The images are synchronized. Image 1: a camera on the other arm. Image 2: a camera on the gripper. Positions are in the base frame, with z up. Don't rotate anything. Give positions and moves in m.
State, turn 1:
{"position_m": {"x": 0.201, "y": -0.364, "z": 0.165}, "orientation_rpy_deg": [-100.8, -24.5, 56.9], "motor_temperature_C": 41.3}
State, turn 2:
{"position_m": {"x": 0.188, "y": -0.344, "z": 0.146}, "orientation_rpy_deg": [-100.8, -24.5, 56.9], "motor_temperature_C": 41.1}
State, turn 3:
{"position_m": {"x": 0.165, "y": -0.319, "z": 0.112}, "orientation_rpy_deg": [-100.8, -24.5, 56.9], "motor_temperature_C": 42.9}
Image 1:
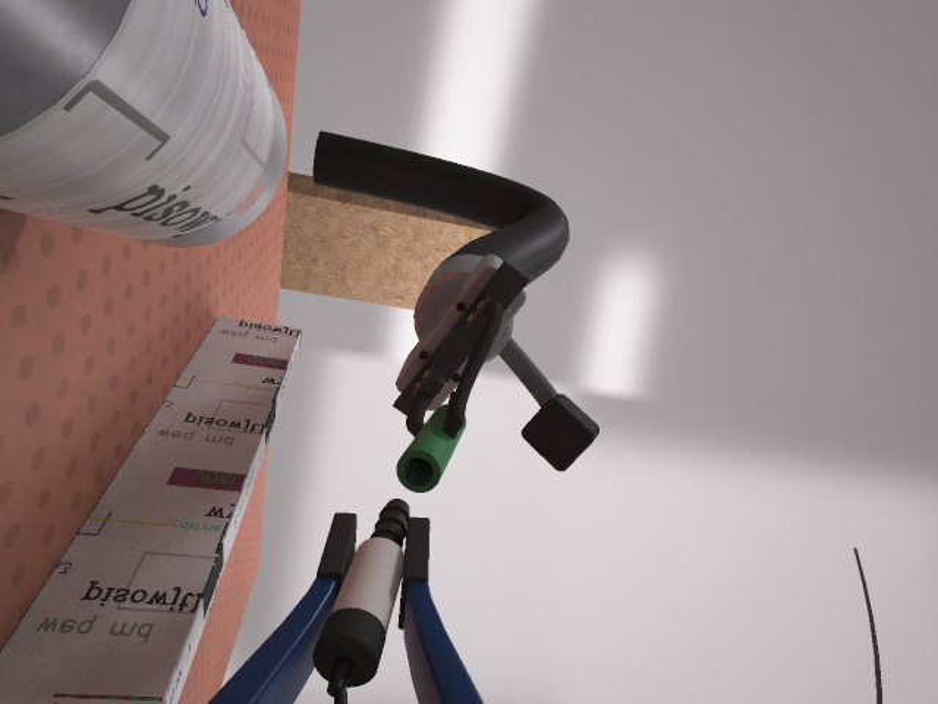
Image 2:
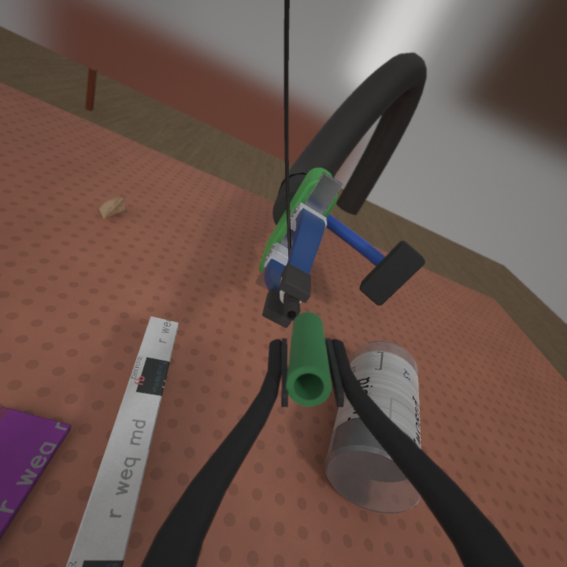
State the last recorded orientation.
[-100.8, -24.5, 56.9]
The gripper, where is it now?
{"x": 0.165, "y": -0.319, "z": 0.112}
